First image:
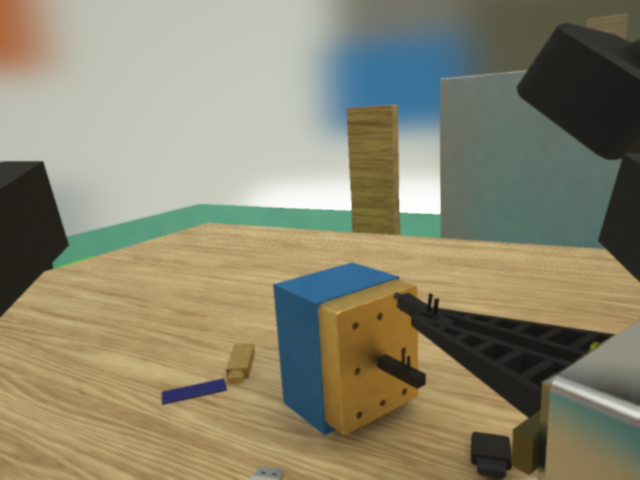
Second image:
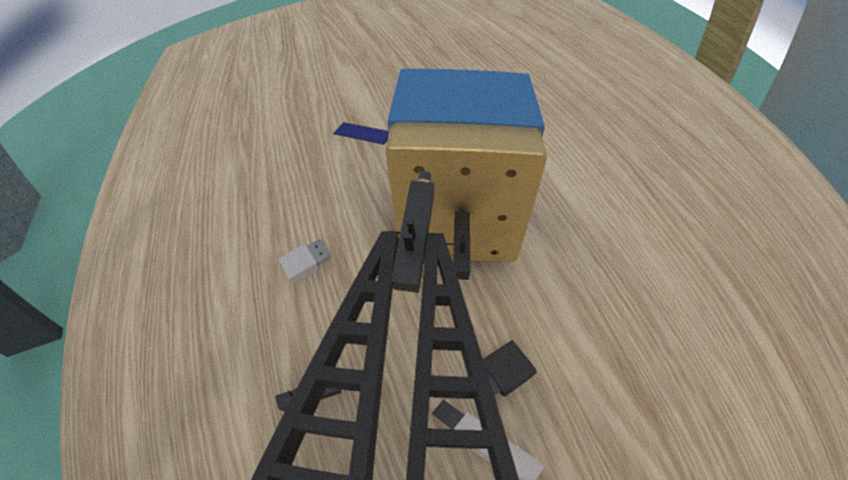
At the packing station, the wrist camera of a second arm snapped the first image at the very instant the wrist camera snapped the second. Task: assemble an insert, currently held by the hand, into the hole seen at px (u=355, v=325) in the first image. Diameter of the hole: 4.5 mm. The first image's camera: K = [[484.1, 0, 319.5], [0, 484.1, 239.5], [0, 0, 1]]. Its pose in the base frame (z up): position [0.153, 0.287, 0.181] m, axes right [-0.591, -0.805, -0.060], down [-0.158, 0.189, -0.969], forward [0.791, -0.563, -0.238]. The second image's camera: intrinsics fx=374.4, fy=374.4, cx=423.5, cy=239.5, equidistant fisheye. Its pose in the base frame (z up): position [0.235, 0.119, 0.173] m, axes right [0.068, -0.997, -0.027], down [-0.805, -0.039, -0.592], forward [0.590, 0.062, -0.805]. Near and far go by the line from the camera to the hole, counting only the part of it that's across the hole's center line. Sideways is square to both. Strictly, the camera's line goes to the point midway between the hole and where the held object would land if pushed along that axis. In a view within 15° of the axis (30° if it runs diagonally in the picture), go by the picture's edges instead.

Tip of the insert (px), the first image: (396, 295)
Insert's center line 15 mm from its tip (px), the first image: (416, 308)
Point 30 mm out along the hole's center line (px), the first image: (394, 343)
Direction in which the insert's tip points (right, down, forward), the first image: [-0.52, -0.34, 0.78]
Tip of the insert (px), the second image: (425, 174)
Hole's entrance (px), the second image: (419, 169)
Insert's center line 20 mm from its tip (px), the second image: (414, 233)
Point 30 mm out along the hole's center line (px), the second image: (412, 229)
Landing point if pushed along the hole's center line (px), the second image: (430, 121)
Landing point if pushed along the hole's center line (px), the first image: (360, 282)
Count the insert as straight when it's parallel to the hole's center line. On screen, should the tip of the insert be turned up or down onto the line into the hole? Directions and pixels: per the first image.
down
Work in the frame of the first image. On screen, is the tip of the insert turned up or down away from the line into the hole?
up
